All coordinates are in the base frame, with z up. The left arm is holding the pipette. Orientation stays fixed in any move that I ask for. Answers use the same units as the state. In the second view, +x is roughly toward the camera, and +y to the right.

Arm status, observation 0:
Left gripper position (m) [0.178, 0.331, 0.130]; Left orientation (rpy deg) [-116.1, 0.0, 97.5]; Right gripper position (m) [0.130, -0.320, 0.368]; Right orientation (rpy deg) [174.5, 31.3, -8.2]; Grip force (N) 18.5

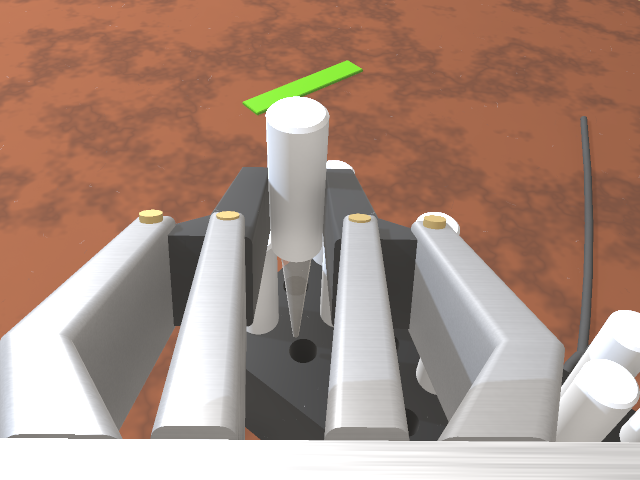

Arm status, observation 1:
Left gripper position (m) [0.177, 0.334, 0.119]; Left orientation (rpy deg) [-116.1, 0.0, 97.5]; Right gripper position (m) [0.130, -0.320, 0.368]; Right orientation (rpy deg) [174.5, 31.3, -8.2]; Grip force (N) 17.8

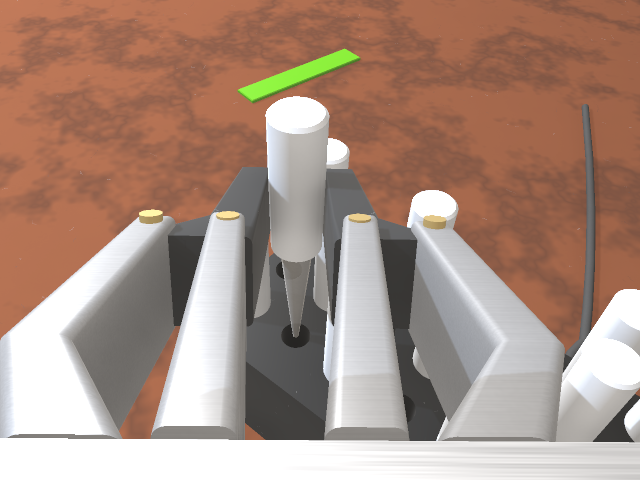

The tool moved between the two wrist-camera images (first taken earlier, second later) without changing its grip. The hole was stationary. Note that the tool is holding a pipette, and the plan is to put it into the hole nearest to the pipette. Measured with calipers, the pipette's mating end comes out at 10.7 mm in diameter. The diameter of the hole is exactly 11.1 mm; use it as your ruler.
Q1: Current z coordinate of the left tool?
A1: 0.119
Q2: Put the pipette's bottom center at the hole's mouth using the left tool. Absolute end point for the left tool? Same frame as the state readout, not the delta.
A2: [0.177, 0.334, 0.119]
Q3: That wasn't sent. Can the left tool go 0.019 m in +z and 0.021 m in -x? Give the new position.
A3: [0.156, 0.334, 0.138]
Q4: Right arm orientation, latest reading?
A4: [174.5, 31.3, -8.2]
